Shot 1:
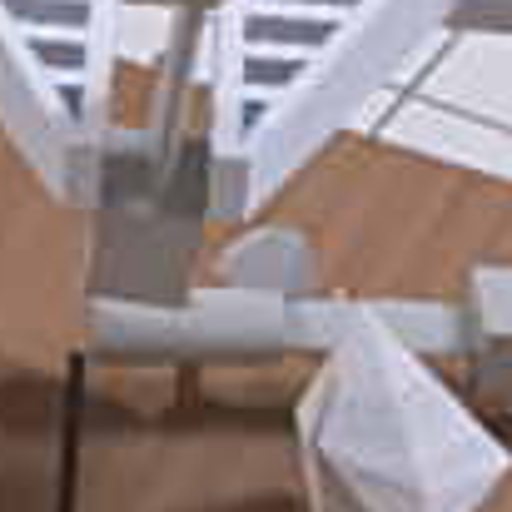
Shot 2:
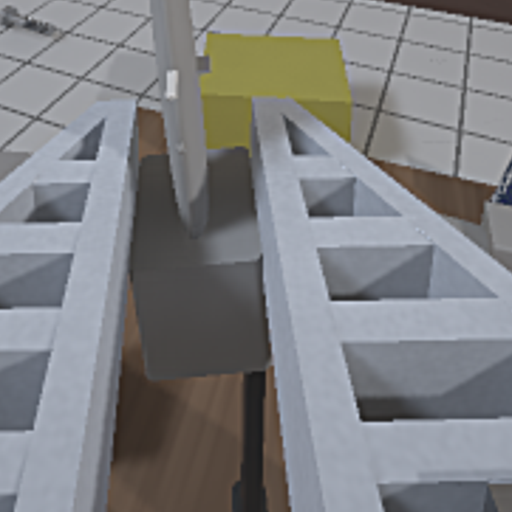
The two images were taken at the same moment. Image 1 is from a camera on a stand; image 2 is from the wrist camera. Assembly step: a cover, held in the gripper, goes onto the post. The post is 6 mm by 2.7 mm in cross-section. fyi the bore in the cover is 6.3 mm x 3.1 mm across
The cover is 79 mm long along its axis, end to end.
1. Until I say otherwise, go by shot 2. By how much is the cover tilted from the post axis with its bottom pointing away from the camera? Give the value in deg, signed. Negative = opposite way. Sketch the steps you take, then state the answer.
If it were straight, the cover would be seen about 40° from end-on
It's seen about 40° from end-on
Its back end leans 40 - 40 = 0°
=> 0

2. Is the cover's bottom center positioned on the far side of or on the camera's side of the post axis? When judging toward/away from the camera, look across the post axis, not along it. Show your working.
Shot 2: bottom at (207, 305), post at (255, 324)
Shot 1: bottom at (136, 263), post at (77, 364)
Let g be the gap along the axis, d the offset away from shot 2's camera, and s the offset to the right in shot 2
s ≈ -6.4 mm
In shot 2 it looks 1.5 mm out along the axis: 0.63 g + 0.78 d + 0.04 s = 1.5
In shot 1 it looks 14.2 mm out along the axis: 0.75 g - 0.66 d + 0.06 s = 14.2
Solving: g = 12.5 mm, d = -7.9 mm
=> Camera's side

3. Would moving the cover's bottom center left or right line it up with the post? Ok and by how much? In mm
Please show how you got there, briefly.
Bottom at (207, 305), post at (255, 324)
Gap along the axis ≈ 12.6 mm
Pushed straight on, it lands at (207, 379)
Its miss has a component of 46.9 px left
Scale that way ≈ 7.38 px/mm
Offset = 46.9 / 7.38 = 6.4 mm
=> 6.4 mm right

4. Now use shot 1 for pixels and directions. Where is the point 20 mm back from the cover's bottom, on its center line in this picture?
(161, 148)

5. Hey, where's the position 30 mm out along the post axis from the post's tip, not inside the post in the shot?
(90, 192)

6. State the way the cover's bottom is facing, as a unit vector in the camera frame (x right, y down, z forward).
[-0.12, 0.78, 0.62]

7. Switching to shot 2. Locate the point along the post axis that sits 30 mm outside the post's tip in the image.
(259, 146)

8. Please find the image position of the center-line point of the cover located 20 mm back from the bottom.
(190, 173)

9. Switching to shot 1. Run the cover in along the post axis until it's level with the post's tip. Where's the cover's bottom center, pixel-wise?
(130, 333)
